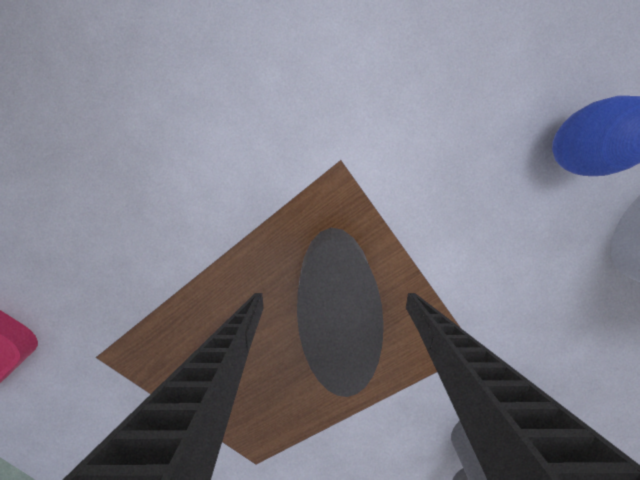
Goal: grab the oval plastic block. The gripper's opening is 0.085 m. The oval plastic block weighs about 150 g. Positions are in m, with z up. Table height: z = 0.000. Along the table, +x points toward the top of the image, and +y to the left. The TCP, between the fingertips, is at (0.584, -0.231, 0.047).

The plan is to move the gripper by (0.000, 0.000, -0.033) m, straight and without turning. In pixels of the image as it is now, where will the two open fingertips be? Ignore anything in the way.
(272, 272) and (390, 273)

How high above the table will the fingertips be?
0.013 m

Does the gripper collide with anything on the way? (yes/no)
no
